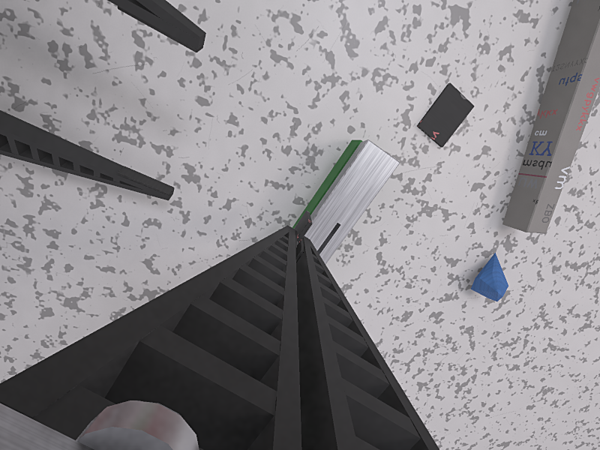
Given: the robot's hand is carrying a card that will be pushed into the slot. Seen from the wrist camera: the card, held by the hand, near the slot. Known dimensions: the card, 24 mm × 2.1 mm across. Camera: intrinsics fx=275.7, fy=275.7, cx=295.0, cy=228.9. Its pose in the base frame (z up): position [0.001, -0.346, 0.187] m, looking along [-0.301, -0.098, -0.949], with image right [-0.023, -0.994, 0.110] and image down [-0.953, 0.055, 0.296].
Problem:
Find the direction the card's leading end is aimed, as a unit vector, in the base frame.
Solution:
[-0.08, -0.12, -0.99]
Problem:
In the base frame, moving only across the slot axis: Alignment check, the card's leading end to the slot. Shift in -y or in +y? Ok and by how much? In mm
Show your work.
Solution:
Move right ≈ 18.0 mm, along [-0.02, -0.99, 0.12]
Move down in the image ≈ 7.6 mm, along [-1.00, 0.03, 0.08]
y: 18.0 × -0.99 + 7.6 × 0.03 = -17.6 mm
Answer: 17.6 mm -y
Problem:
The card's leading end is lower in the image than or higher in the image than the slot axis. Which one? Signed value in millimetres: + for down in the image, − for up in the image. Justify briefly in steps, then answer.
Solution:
Leading end at [296, 228], slot at [327, 240]
Gap along the axis ≈ 2.2 mm
Pushed straight in, it lands at [296, 227]
Its miss has a component of 12.7 px up in the image
Scale that way ≈ 1.67 px/mm
Offset = 12.7 / 1.67 = 7.6 mm
Answer: -7.6
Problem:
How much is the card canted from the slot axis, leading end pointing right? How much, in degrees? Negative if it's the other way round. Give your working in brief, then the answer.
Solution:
Leading end at [296, 228]
10 mm back along its center line: [296, 232]
If it were straight, that would be at [296, 232]
The difference has a component of 0.0 px right
At about 1.87 px/mm, that's 0.0 / 1.87 = 0.0 mm
Its rear end leans asin(0.0 / 10) = 0° that way
Answer: 0
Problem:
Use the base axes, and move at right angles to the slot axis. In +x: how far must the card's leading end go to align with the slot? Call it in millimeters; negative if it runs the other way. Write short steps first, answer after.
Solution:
Move right ≈ 18.0 mm, along [-0.02, -0.99, 0.12]
Move down in the image ≈ 7.6 mm, along [-1.00, 0.03, 0.08]
x: 18.0 × -0.02 + 7.6 × -1.0 = -8.0 mm
Answer: -8.0
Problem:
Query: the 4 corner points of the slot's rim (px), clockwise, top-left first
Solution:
[337, 222], [341, 224], [316, 258], [313, 256]
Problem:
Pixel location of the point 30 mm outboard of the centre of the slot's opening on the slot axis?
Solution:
[333, 256]
